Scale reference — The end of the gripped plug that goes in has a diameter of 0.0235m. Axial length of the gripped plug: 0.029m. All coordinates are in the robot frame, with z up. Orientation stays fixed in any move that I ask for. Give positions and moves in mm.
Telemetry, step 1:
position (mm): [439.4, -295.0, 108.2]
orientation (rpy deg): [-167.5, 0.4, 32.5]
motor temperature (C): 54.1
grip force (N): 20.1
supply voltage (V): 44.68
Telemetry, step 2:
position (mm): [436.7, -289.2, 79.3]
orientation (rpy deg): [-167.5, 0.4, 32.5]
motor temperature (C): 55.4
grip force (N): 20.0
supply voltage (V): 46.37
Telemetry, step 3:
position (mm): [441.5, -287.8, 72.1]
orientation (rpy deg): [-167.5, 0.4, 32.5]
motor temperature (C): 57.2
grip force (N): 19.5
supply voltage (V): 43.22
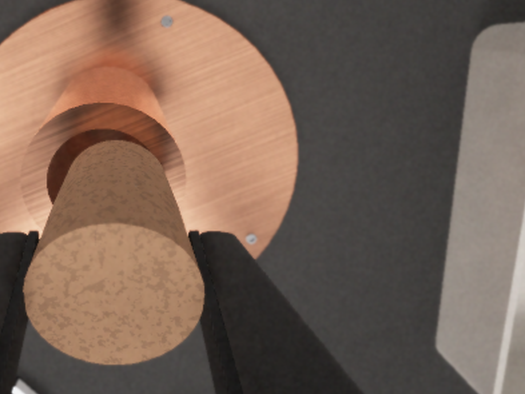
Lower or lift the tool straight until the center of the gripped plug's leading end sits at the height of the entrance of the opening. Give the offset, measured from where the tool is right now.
[0.0, 0.0, -1.2]
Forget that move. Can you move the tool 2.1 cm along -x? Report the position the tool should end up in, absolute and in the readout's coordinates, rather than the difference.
[420.5, -287.8, 72.1]
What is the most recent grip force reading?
19.5 N
